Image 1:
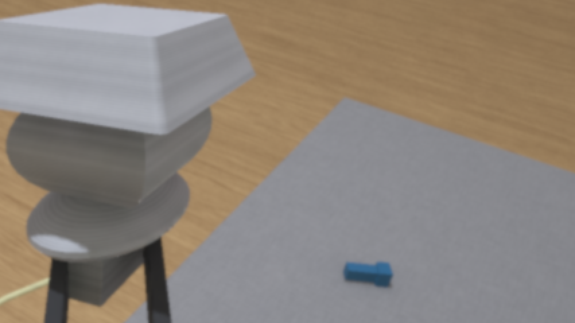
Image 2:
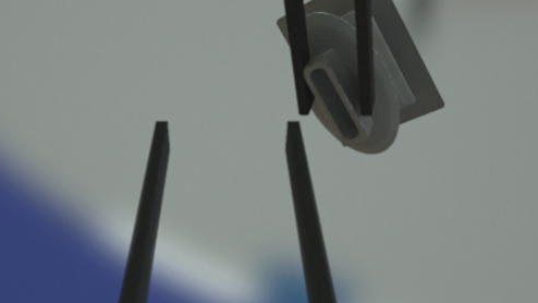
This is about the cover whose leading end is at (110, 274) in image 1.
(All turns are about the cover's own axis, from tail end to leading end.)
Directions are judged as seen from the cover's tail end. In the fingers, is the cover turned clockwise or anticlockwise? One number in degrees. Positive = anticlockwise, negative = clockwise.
-25.5
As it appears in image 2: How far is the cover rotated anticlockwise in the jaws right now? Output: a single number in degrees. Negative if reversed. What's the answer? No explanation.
25.5
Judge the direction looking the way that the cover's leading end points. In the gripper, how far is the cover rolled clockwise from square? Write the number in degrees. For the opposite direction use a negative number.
25.5
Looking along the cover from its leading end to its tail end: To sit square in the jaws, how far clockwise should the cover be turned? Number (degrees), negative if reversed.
25.5
